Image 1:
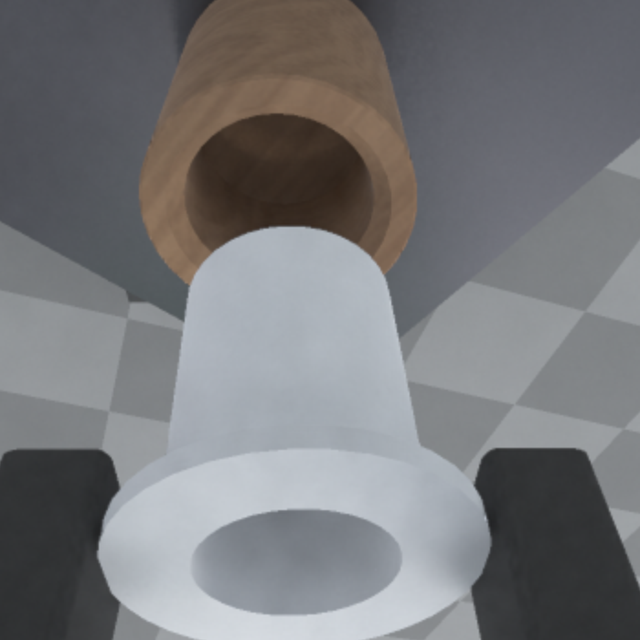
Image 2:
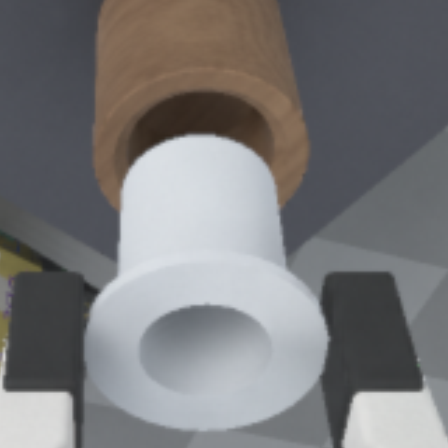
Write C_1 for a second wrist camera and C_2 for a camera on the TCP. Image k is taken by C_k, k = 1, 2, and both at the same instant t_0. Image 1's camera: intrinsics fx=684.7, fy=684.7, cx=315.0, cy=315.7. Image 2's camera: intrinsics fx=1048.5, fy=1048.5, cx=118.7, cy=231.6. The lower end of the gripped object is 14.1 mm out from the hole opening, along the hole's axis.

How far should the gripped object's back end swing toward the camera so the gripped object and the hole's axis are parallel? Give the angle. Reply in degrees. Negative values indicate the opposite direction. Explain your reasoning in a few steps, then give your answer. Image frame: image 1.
If it were straight, the gripped object would be seen about 40° from end-on
It's seen about 41° from end-on
Its back end leans 41 - 40 = 1° away from the camera, so its leading end points toward the camera
Answer: 1
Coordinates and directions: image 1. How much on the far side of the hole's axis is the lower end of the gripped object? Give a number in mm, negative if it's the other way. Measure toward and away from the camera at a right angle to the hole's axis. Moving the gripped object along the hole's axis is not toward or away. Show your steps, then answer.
Image 1: leading end at [289, 310], hole at [279, 211]
Image 2: leading end at [198, 198], hole at [201, 160]
Let g be the gap along the axis, d the offset away from image 1's camera, and s the offset to the right in image 1
s ≈ 1.5 mm
In image 1 it looks 10.7 mm out along the axis: 0.53 g + 0.85 d - 0.01 s = 10.7
In image 2 it looks 5.5 mm out along the axis: 0.61 g - 0.78 d - 0.13 s = 5.5
Solving: g = 14.2 mm, d = 3.8 mm
Answer: 3.8
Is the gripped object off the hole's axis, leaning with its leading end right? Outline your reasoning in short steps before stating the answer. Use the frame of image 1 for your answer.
Leading end at [289, 310]
30 mm back along its center line: [296, 561]
If it were straight, that would be at [284, 557]
The difference has a component of 12.2 px right
At about 12.73 px/mm, that's 12.2 / 12.73 = 1.0 mm
Its back end leans asin(1.0 / 30) = 2° that way, so its leading end points left
Answer: No
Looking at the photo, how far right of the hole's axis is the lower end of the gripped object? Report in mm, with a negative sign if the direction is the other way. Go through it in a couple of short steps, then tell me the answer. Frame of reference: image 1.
Leading end at [289, 310], hole at [279, 211]
Gap along the axis ≈ 14.1 mm
Pushed straight in, it lands at [290, 238]
Its miss has a component of 12.3 px right
Scale that way ≈ 8.0 px/mm
Offset = 12.3 / 8.0 = 1.5 mm
Answer: 1.5
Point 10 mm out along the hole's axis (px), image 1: [277, 259]
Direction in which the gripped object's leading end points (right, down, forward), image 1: [-0.05, -0.67, 0.74]
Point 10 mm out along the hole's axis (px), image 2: [204, 201]
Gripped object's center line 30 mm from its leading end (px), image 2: [204, 349]
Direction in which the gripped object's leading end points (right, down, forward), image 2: [0.03, -0.65, 0.76]
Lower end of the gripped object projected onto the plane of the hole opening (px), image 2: [193, 140]
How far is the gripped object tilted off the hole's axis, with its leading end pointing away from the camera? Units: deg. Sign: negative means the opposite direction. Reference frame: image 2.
1
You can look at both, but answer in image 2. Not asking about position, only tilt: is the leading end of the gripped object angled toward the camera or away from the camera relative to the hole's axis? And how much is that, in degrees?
Away, 1 degree
